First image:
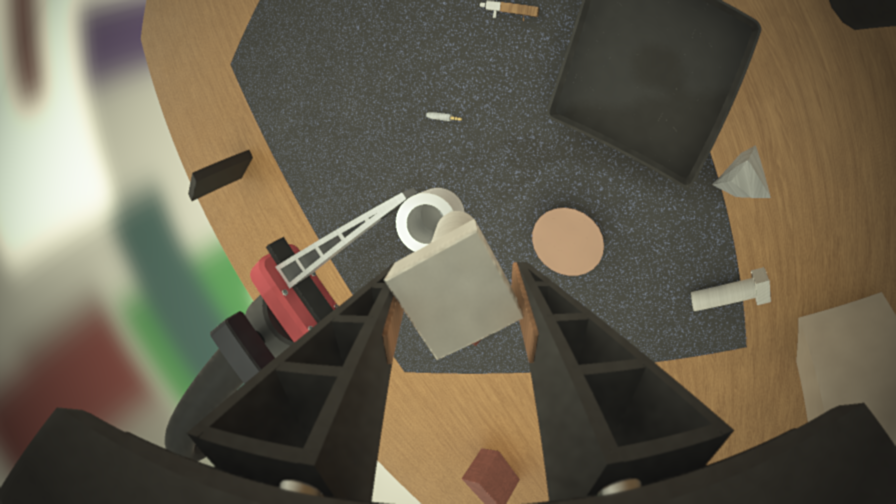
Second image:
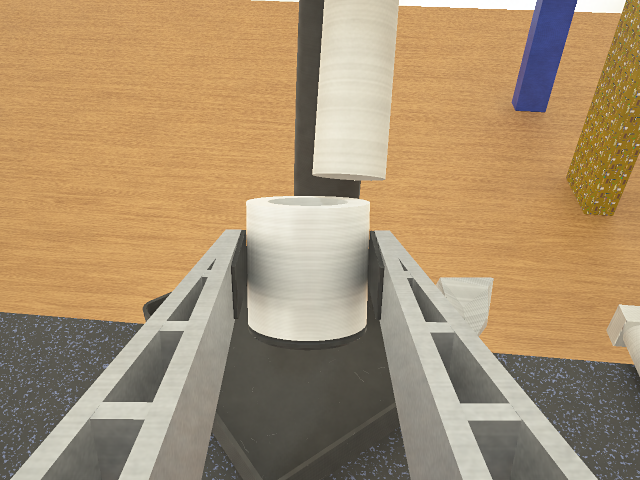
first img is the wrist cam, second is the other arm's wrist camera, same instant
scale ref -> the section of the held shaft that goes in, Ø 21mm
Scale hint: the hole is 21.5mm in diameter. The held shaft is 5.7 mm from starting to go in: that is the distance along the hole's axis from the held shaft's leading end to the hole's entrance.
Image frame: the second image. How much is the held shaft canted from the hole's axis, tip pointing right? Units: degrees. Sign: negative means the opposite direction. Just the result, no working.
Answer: -3.3
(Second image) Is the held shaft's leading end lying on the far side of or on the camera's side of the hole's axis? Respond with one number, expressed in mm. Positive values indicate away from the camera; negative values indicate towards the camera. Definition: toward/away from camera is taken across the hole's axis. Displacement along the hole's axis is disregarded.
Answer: 13.7
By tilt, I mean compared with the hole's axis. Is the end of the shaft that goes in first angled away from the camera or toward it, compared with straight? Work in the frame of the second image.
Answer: toward
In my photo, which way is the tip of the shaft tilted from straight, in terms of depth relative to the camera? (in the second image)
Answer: Toward the camera
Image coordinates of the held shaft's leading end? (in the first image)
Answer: x=457, y=231
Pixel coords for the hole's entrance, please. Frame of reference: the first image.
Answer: x=425, y=224
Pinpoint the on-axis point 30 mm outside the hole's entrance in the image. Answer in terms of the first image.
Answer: x=410, y=237
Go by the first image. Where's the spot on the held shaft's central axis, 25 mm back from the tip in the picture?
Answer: x=457, y=242
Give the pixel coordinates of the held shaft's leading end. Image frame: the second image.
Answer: x=348, y=177
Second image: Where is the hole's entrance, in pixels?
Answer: x=308, y=201
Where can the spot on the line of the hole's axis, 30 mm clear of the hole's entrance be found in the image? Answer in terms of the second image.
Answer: x=308, y=84
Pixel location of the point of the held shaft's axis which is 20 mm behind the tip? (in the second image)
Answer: x=353, y=106
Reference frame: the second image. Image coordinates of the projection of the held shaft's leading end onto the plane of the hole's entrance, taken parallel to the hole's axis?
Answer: x=348, y=197
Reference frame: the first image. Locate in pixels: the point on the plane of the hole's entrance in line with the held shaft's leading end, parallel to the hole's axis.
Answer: x=458, y=229
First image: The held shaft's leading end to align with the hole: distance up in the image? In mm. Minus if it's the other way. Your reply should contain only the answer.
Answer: 2.1
